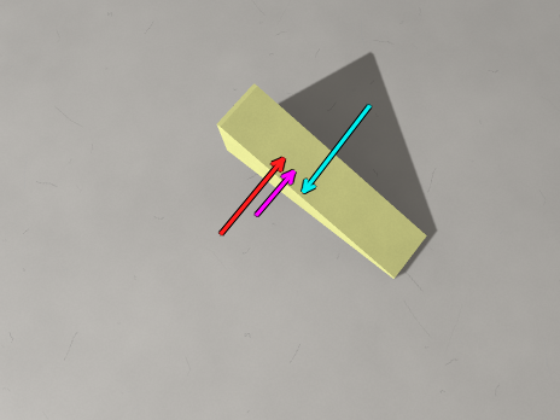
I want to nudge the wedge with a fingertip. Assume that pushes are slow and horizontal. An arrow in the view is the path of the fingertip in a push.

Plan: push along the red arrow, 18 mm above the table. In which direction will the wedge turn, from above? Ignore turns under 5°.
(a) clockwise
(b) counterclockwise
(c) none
a
